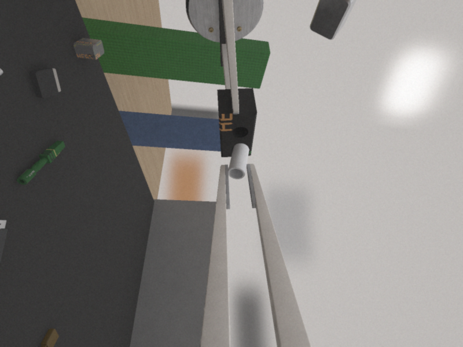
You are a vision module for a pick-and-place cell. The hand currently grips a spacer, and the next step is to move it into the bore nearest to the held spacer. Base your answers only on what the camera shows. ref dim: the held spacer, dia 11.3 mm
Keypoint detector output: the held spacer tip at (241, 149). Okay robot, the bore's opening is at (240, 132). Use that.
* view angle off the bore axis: 51 degrees
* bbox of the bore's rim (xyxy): [231, 127, 248, 137]
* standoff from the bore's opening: 10.5 mm
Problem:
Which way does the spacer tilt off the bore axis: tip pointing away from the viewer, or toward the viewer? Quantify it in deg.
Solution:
away, 16 degrees
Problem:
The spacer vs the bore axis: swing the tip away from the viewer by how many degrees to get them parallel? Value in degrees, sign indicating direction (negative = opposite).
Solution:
-16
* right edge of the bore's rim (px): (248, 131)
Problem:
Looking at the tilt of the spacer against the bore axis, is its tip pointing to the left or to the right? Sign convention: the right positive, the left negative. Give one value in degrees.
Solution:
+12
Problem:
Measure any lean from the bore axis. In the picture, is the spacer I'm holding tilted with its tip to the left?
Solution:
No
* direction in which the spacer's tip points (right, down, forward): [0.16, -0.72, 0.68]
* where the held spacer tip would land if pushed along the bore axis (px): (239, 137)
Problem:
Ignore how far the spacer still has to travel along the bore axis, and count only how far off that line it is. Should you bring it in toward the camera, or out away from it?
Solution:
In toward the camera
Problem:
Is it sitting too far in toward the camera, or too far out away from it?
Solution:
Too far out away from it
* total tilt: 19 degrees
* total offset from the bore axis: 6.1 mm
